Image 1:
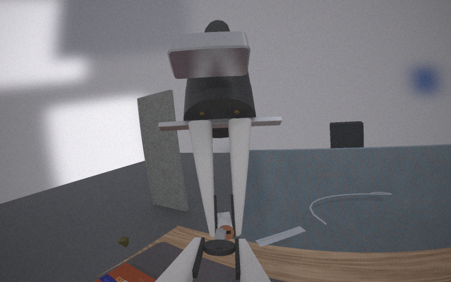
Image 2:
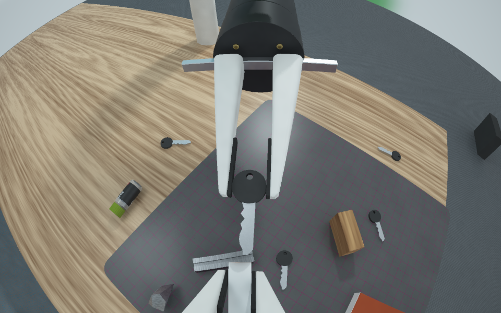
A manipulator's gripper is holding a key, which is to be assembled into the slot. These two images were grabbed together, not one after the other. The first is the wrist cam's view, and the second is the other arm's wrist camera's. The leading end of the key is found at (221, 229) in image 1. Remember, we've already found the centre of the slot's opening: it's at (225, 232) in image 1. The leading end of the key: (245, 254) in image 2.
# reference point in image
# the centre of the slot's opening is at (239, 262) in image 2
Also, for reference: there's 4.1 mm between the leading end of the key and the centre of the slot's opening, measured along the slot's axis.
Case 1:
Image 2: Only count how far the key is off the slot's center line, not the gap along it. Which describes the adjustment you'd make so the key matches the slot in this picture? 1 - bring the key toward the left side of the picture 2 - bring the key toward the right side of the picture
1
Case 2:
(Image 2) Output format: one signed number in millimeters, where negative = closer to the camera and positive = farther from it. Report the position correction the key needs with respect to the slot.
5
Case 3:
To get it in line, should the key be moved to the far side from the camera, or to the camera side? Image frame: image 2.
To the far side from the camera, 5 mm.
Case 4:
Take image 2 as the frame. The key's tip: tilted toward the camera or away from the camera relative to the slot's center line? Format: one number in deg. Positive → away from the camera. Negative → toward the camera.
6
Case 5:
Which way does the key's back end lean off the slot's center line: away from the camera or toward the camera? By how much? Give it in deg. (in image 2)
6 degrees toward
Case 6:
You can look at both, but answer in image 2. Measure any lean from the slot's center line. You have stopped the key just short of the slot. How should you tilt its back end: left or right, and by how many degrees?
Left, 3°
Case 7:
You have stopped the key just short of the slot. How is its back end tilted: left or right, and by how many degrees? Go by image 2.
Right, 3°
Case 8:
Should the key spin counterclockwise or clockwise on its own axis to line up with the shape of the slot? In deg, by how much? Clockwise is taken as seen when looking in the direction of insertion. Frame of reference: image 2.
7 degrees counterclockwise
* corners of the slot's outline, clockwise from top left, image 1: (220, 231), (230, 230), (231, 233), (220, 234)
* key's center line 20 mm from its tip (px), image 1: (220, 237)
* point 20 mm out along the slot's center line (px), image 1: (227, 243)
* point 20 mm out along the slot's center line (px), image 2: (239, 227)
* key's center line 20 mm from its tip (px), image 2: (247, 218)
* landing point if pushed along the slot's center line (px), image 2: (245, 262)
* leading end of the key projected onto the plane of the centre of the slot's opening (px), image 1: (221, 227)
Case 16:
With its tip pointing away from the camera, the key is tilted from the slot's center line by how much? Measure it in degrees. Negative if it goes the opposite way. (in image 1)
6
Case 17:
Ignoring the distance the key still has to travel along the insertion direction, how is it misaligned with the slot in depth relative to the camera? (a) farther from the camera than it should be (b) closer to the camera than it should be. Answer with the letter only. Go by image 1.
b
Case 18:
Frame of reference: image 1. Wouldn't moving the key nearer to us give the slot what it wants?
No
